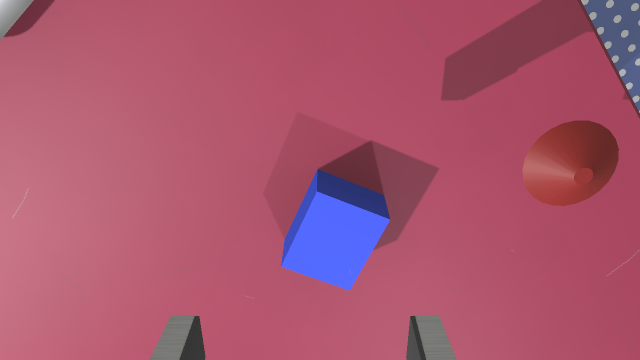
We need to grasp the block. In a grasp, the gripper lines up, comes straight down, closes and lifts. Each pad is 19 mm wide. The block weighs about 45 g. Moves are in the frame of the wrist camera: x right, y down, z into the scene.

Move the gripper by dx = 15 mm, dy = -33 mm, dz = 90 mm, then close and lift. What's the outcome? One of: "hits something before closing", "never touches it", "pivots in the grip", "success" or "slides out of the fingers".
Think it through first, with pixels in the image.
Open fingertips: [272, 220] and [405, 220]
Their height above the table: 7 mm
Way in: clear.
The fingers overlap it by 19 mm from their tips.
Width at the pads: 49 mm
Once gripped, the pads press on it about 5° from head-on.
Weight: about 45 g
Center of mass: [333, 230], 3 mm horizontally from the middle of where it's gripped
The pads can hold that.
Answer: success

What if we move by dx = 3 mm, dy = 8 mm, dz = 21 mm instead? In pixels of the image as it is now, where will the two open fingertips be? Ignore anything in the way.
[224, 339] and [406, 339]

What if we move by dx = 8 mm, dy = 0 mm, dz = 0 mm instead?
[227, 336] and [432, 336]

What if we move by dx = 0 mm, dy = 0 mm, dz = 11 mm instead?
[210, 326] and [402, 326]

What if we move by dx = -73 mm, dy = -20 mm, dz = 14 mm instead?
[21, 271] and [210, 270]
